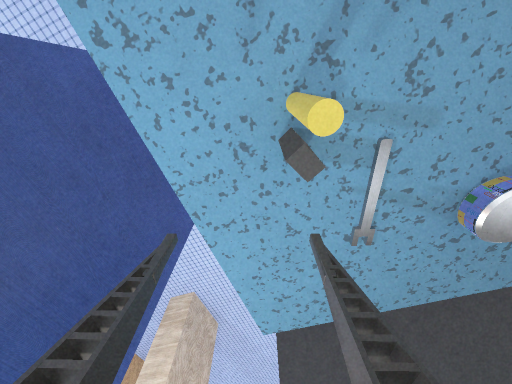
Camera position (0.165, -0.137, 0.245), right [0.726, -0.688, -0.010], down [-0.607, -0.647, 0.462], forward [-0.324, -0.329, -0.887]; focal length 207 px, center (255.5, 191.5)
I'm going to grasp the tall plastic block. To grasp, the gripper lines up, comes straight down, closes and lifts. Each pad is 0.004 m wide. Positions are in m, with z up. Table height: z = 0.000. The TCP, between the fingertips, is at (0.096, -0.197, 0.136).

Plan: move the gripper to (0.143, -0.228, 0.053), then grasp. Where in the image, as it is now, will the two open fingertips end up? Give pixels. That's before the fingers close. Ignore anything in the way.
(260, 175) and (348, 175)

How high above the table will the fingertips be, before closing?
0.053 m

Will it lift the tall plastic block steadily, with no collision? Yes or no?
No

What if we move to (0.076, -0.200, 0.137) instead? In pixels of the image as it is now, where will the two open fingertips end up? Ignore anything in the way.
(164, 254) and (289, 255)

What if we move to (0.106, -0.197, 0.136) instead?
(187, 228) and (322, 228)

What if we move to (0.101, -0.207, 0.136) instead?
(195, 242) and (325, 242)

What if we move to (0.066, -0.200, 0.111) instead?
(170, 238) and (276, 238)

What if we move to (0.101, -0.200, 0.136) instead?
(186, 235) and (318, 236)

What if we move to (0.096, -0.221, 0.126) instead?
(208, 246) and (326, 247)

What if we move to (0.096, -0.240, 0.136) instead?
(225, 270) and (344, 271)
